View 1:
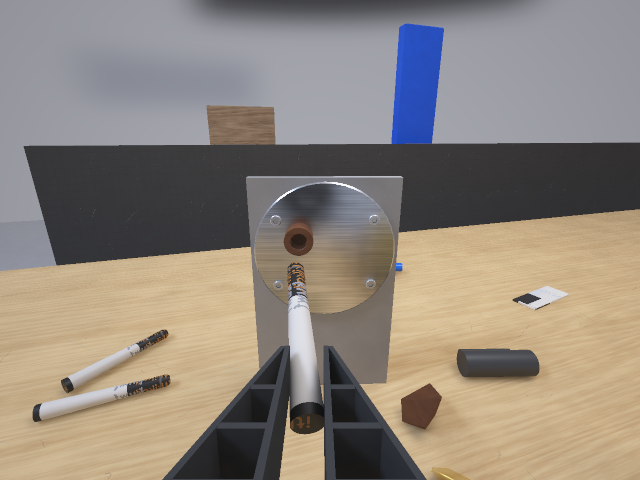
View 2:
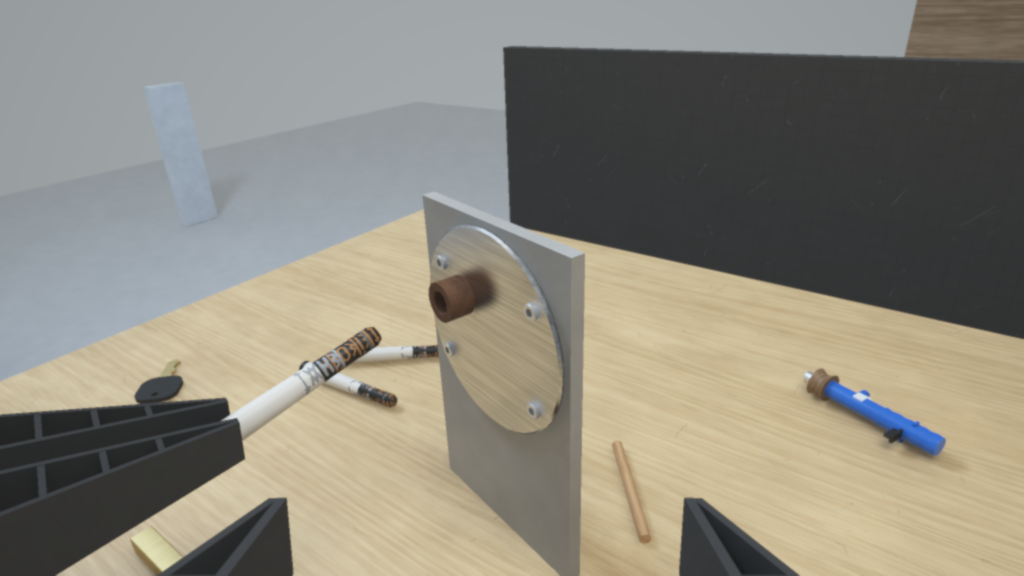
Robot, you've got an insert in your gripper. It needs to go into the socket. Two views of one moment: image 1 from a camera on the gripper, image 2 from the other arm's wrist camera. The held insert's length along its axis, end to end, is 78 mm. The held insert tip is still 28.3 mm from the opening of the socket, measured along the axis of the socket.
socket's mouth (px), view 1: [298, 242]
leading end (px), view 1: [295, 266]
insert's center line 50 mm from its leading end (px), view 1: [301, 346]
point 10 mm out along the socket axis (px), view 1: [297, 247]
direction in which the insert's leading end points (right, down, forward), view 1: [-0.11, -0.51, 0.85]
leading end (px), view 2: [376, 333]
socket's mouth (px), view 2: [439, 302]
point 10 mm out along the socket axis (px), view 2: [418, 310]
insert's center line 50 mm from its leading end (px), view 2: [259, 412]
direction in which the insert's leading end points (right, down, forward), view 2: [0.71, -0.51, 0.49]
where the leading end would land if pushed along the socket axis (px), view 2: [439, 310]
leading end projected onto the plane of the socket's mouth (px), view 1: [297, 247]
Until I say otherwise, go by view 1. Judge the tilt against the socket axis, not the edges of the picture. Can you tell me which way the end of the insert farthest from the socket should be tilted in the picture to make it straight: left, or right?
Left
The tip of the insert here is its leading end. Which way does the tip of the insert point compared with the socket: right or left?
Left
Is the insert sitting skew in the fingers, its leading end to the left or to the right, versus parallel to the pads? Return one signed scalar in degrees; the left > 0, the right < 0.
+6
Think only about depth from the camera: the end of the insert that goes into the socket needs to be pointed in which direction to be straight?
Away from the camera
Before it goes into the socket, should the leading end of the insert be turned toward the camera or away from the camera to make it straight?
away
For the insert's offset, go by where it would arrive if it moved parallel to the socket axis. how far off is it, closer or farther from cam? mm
farther, 4 mm
